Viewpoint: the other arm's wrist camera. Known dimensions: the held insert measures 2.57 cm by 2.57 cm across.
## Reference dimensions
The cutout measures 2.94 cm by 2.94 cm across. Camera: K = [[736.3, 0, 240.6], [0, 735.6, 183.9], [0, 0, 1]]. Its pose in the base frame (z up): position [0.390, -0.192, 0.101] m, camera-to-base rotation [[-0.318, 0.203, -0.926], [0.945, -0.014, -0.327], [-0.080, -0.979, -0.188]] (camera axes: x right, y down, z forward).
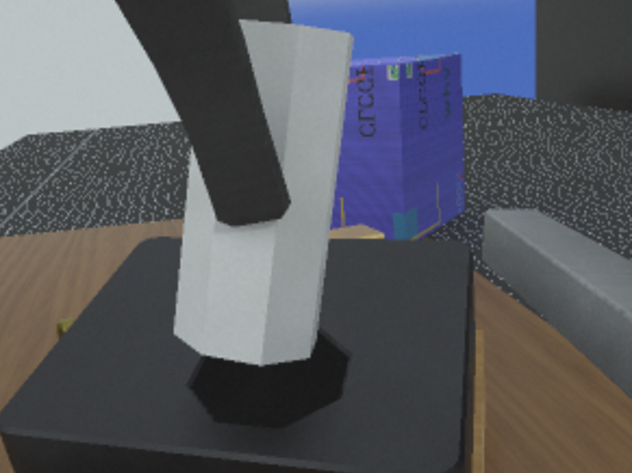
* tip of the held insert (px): [246, 336]
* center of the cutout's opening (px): [269, 369]
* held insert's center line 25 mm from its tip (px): [260, 208]
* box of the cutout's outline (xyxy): [193, 324, 347, 424]
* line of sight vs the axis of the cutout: 52°
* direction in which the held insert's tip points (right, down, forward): [-0.10, 0.98, 0.15]
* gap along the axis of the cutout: 9.0 mm
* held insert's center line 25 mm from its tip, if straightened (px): [225, 220]
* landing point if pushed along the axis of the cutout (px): [253, 373]

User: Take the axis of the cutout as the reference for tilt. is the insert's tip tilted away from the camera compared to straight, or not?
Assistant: no

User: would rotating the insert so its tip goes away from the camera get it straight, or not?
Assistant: yes

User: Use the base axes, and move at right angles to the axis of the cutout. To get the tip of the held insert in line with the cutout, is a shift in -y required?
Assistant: no

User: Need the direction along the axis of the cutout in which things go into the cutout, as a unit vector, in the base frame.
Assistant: [-0.24, 0.00, -0.97]

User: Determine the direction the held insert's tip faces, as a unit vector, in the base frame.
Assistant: [0.10, -0.16, -0.98]

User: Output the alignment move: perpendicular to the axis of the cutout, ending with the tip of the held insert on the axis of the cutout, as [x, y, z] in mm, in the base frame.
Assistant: [-1.5, 2.9, 0.4]
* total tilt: 21°
